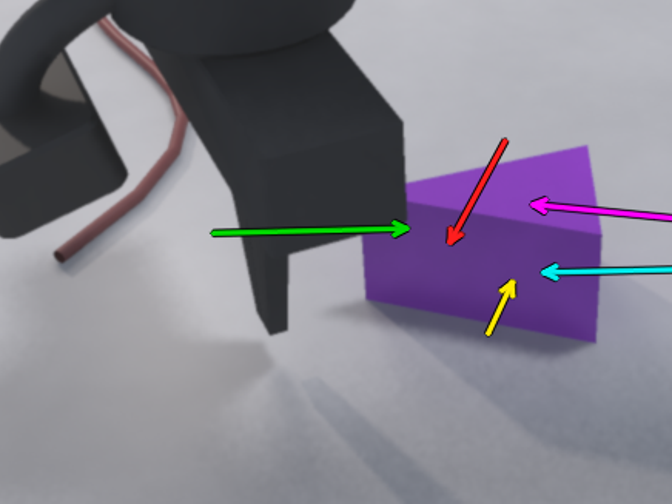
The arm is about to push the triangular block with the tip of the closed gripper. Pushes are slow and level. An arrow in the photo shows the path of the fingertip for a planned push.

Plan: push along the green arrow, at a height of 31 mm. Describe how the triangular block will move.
It slides along with almost no turn.
